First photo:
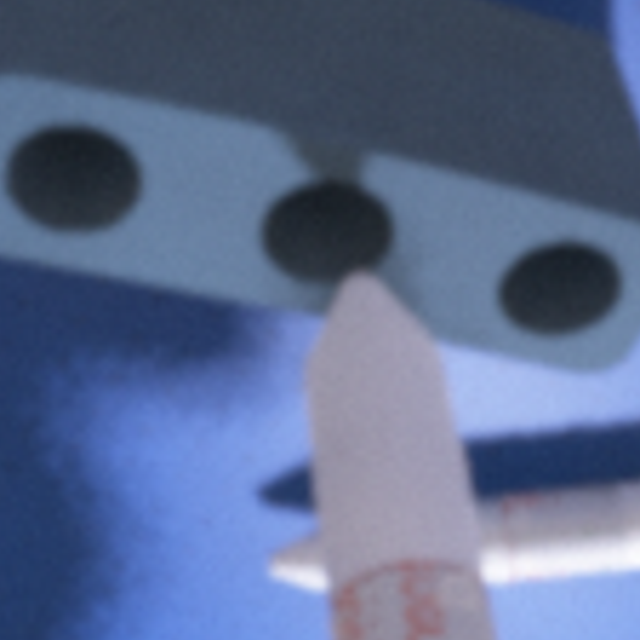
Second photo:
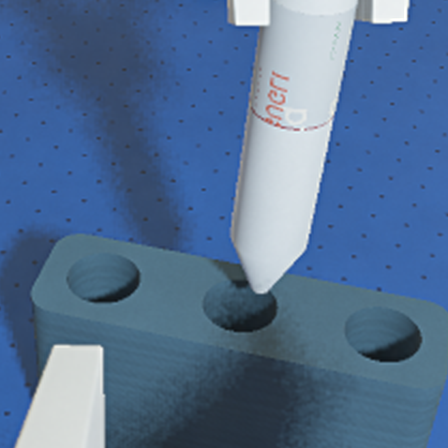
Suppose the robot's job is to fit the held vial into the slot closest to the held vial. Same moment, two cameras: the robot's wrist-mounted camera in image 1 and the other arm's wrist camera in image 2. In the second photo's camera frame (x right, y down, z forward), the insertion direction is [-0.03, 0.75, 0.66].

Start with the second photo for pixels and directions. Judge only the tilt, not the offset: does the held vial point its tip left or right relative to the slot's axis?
left

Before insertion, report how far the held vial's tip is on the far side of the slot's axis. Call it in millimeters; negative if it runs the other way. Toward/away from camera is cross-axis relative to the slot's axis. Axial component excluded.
-1.6

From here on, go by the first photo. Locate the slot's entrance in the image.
(327, 234)

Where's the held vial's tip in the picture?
(360, 286)

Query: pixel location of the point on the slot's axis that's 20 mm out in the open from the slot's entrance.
(333, 324)

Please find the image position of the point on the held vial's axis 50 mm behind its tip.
(401, 557)

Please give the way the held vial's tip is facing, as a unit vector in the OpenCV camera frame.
[-0.06, -0.80, 0.60]

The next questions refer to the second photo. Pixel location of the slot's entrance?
(240, 305)

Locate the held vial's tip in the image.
(259, 286)

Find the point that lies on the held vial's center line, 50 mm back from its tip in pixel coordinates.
(286, 134)

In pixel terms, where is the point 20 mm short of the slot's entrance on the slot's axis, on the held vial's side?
(245, 250)

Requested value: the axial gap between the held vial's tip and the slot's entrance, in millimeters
9.2 mm

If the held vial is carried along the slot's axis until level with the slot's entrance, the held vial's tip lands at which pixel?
(257, 311)

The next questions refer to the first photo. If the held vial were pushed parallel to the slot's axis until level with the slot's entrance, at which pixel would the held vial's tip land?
(356, 246)
